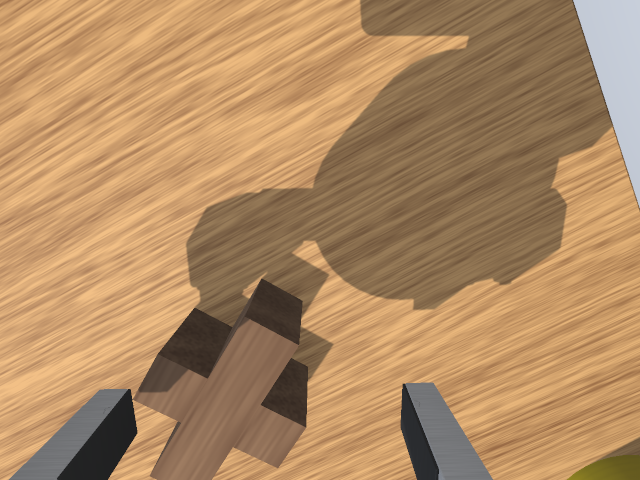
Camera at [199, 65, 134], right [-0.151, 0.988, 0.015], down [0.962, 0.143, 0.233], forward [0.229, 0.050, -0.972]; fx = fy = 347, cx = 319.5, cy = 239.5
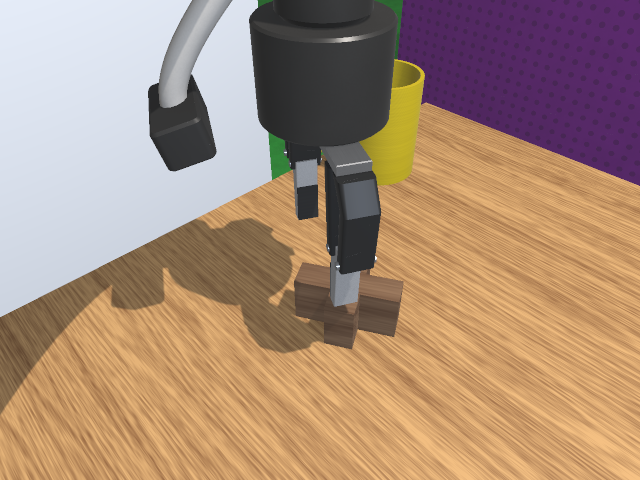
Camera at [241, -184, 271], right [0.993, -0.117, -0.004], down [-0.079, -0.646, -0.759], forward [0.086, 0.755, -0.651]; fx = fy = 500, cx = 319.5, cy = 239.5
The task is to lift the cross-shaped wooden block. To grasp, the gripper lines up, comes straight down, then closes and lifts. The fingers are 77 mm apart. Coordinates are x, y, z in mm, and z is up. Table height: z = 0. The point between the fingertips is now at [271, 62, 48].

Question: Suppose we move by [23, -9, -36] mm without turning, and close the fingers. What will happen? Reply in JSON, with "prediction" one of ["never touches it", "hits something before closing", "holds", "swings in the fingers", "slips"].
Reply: {"prediction": "holds"}
